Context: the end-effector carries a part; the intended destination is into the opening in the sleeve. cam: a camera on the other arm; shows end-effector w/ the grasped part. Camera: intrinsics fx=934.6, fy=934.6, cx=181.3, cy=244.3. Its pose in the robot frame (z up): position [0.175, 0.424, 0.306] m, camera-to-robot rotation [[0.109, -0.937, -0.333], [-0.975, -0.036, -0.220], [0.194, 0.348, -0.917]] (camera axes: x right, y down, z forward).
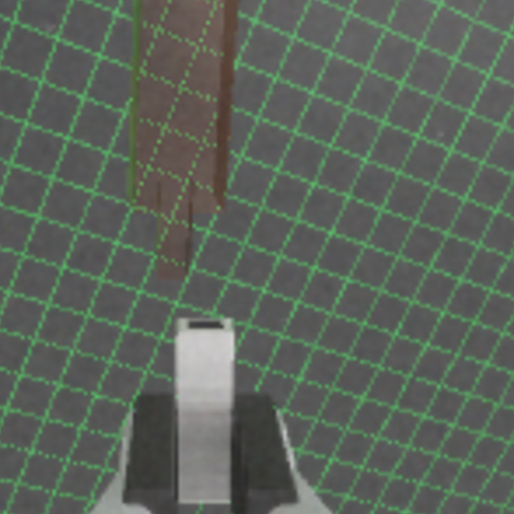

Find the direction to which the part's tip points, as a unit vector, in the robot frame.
[-1.00, -0.06, 0.02]

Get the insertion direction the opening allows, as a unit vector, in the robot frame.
[-0.99, -0.10, 0.04]

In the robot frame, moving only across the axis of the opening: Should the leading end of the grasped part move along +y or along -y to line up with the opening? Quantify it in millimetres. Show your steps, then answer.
Move right ≈ 4.1 mm, along [0.11, -0.97, 0.20]
Move farther from the camera ≈ -3.1 mm, along [-0.02, -0.20, -0.98]
y: 4.1 × -0.97 + -3.1 × -0.2 = -3.4 mm
Final answer: -y, 3.4 mm

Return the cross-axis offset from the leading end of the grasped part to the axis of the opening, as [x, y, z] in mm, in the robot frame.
[0.5, -3.4, 3.8]

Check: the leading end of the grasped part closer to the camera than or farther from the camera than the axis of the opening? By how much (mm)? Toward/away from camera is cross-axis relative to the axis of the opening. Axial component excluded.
Farther, 3.1 mm

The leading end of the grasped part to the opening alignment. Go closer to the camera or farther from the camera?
Closer

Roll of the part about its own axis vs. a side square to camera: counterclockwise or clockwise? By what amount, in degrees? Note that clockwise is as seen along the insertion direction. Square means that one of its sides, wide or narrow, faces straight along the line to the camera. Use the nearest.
Unclear from this view: somewhere between 3° counterclockwise and 54° counterclockwise. A closer look or another angle would help.

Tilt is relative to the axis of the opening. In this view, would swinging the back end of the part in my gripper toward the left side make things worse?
No

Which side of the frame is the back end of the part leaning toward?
Right

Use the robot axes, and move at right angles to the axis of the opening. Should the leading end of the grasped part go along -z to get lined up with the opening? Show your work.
Move right ≈ 4.1 mm, along [0.11, -0.97, 0.20]
Move farther from the camera ≈ -3.1 mm, along [-0.02, -0.20, -0.98]
z: 4.1 × 0.2 + -3.1 × -0.98 = 3.9 mm
Final answer: No

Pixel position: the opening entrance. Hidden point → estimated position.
(204, 324)

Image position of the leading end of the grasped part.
(171, 276)

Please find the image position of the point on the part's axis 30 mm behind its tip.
(183, 31)

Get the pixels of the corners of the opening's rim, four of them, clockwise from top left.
(186, 320), (222, 320), (223, 328), (186, 328)

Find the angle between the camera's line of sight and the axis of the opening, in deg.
67°

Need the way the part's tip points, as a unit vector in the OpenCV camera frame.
[-0.05, 0.94, 0.33]

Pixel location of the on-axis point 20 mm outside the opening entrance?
(205, 166)

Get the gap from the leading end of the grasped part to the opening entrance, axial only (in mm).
5.1 mm

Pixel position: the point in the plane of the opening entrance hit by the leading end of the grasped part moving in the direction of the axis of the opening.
(171, 314)

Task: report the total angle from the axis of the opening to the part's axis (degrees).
3°
